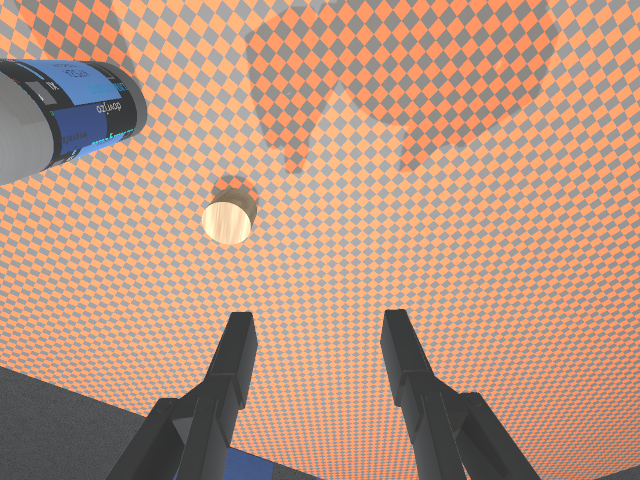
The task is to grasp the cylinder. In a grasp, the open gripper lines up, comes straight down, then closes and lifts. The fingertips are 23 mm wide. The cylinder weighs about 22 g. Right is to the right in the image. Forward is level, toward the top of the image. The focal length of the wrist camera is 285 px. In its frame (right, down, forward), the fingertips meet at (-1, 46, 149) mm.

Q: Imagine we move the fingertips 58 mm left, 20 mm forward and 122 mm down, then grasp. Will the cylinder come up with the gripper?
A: No.

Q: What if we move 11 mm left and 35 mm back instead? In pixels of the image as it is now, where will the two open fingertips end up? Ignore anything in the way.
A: (243, 371) and (356, 369)

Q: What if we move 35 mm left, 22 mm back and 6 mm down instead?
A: (200, 348) and (315, 346)
